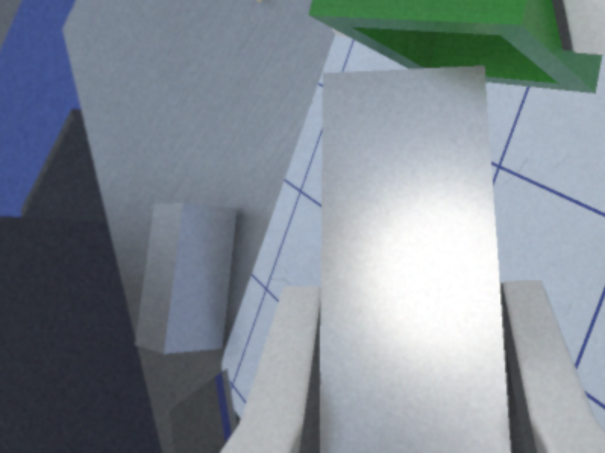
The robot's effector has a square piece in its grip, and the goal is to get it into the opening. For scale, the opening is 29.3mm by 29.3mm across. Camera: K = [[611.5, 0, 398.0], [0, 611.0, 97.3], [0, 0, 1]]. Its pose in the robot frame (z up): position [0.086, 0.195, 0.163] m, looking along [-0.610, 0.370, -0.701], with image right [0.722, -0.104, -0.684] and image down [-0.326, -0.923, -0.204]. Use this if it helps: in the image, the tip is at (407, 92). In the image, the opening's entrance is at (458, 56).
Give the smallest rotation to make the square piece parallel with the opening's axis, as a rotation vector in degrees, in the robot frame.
[-4, 1, -16]
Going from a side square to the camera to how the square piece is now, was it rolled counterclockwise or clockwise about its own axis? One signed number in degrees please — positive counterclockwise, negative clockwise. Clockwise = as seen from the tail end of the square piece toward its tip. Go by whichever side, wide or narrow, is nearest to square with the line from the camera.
2.4
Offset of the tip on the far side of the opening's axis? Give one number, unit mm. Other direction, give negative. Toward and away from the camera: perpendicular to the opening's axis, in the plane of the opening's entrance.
5.9
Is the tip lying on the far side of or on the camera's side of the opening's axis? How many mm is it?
far side, 5.9 mm
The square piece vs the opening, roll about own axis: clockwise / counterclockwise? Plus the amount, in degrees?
clockwise, 27.9°
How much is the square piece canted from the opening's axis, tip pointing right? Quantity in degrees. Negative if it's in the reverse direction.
-14.1
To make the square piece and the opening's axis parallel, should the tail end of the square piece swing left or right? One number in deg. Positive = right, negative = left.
-14.1
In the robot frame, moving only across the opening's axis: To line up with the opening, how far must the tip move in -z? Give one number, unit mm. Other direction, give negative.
1.1
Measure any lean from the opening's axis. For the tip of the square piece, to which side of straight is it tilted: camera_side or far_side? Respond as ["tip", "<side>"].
["tip", "far_side"]
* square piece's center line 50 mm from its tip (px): (415, 372)
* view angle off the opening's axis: 77.2°
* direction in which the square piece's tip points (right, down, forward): [-0.02, -0.96, 0.27]
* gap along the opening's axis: 7.7 mm
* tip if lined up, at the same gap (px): (449, 96)
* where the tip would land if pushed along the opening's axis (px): (415, 54)
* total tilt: 16.1°
